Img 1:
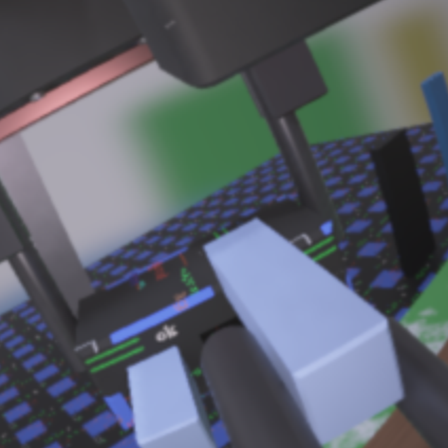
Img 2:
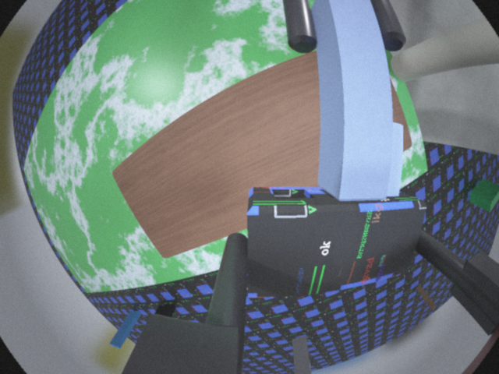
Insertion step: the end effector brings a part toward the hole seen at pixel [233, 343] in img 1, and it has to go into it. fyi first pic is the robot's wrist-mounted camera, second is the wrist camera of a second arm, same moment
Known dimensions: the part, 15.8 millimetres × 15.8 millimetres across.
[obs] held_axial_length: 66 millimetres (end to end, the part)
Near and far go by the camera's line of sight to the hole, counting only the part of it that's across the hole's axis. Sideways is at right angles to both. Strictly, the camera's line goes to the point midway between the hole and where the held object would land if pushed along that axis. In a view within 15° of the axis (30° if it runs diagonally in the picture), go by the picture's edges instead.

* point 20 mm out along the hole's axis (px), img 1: [252, 378]
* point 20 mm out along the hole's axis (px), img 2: [343, 148]
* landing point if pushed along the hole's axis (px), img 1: [234, 249]
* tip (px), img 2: [350, 193]
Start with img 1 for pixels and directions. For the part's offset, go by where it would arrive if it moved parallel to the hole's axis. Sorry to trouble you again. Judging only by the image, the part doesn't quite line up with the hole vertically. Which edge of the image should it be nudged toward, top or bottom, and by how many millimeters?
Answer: Bottom, 30 mm
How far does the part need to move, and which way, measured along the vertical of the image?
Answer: 30 mm toward the bottom
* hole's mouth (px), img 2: [340, 192]
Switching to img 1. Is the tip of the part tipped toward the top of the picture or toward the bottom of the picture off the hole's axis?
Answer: down
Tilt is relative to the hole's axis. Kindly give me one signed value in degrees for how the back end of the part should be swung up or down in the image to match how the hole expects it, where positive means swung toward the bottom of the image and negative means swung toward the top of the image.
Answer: +2°
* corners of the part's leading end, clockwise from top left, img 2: [320, 187], [357, 187], [382, 199], [340, 201]
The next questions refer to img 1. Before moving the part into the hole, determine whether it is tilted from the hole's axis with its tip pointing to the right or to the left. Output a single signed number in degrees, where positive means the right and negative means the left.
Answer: 1
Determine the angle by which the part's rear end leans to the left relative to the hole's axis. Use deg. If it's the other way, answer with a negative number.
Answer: 1
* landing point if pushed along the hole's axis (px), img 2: [347, 214]
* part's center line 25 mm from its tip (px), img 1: [270, 290]
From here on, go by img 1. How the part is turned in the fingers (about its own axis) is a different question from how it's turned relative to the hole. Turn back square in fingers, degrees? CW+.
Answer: +29°
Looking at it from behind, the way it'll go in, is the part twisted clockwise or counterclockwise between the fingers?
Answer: counterclockwise
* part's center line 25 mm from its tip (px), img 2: [354, 107]
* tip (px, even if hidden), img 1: [241, 257]
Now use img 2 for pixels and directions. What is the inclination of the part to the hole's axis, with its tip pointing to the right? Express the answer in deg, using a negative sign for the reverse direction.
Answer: -1
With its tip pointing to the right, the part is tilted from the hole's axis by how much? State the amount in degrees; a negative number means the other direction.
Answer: -1
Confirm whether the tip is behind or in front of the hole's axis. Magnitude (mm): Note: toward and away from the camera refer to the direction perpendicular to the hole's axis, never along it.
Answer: 29 mm in front
